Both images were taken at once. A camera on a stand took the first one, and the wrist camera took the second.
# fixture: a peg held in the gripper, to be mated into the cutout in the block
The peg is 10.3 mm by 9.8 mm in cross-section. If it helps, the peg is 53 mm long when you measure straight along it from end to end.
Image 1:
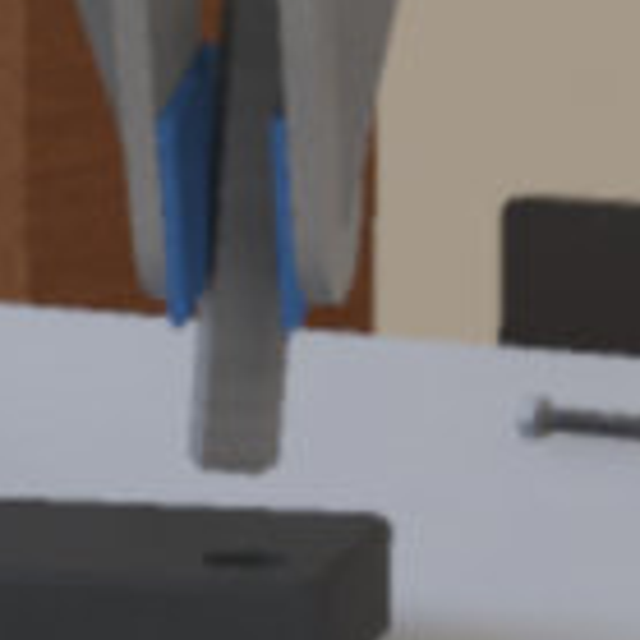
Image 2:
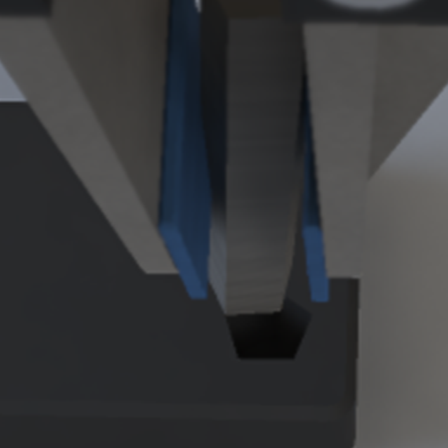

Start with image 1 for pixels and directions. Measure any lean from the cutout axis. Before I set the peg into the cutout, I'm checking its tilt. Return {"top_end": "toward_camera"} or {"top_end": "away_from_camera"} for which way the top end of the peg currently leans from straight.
{"top_end": "toward_camera"}

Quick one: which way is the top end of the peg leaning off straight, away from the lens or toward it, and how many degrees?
Toward the lens, 5°

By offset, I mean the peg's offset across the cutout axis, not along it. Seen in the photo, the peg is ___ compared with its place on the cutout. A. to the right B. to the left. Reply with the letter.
B

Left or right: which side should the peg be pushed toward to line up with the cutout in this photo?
right

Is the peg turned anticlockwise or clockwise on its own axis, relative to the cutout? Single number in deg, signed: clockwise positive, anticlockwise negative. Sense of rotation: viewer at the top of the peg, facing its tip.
-8

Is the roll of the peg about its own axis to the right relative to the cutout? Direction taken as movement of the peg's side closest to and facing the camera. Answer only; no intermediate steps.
yes

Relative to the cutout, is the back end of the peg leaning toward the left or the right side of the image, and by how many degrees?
Toward the right side, 4 degrees

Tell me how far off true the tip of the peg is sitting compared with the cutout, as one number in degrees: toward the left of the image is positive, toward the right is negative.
4°
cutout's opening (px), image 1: (245, 559)
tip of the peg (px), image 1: (232, 463)
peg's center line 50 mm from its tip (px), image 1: (267, 9)
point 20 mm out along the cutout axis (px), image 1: (246, 380)
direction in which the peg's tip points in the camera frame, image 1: [-0.08, 0.93, 0.36]
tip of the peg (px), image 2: (249, 279)
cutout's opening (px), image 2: (267, 326)
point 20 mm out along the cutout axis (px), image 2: (258, 235)
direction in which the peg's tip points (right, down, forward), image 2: [-0.09, 0.38, 0.92]
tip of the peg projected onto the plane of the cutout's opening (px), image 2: (255, 325)
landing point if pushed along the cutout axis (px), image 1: (231, 559)

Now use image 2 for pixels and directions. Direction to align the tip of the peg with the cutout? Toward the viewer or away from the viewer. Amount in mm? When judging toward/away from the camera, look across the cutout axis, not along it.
0 mm

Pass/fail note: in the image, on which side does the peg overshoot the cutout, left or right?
Left

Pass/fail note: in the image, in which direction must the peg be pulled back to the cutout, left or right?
Right
